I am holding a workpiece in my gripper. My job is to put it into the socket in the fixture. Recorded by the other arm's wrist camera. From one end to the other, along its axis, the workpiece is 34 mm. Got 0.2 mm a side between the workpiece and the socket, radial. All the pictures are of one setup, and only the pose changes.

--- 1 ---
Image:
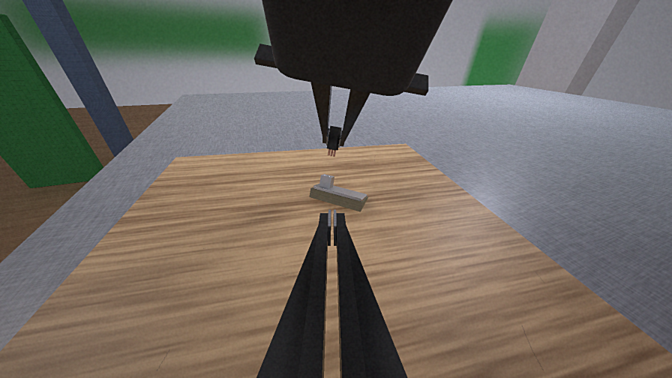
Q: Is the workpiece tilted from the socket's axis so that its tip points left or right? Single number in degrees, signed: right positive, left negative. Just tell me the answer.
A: 0
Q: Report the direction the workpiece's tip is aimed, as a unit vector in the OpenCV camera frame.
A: [-0.17, 0.95, 0.25]

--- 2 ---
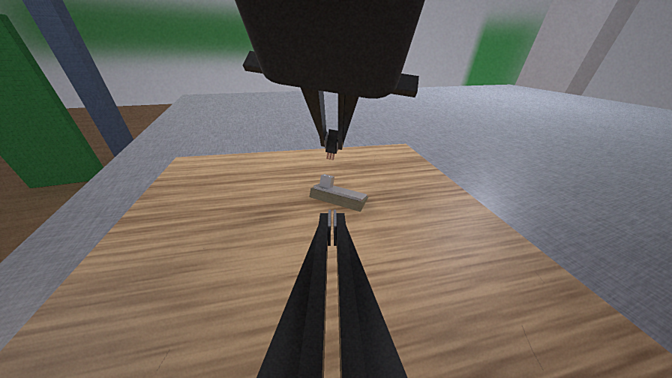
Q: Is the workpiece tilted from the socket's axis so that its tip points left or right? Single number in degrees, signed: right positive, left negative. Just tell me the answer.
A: 0
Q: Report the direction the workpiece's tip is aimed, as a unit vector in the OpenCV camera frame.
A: [-0.17, 0.95, 0.25]
